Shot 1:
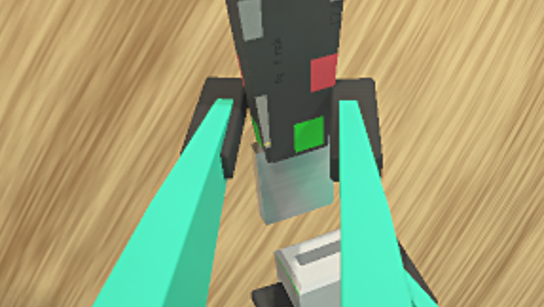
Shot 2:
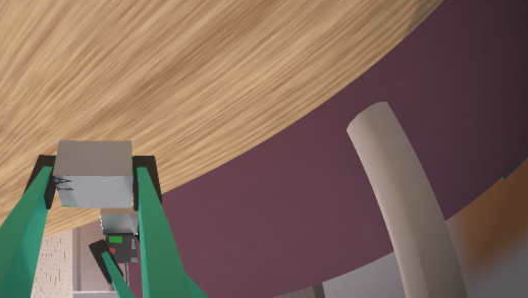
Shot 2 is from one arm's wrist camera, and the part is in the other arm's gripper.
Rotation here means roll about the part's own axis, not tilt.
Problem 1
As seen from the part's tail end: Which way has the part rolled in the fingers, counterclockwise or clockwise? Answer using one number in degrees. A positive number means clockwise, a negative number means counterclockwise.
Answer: -27
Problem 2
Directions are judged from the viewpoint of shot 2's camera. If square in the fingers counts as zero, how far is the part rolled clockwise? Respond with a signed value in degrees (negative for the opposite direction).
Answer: +27
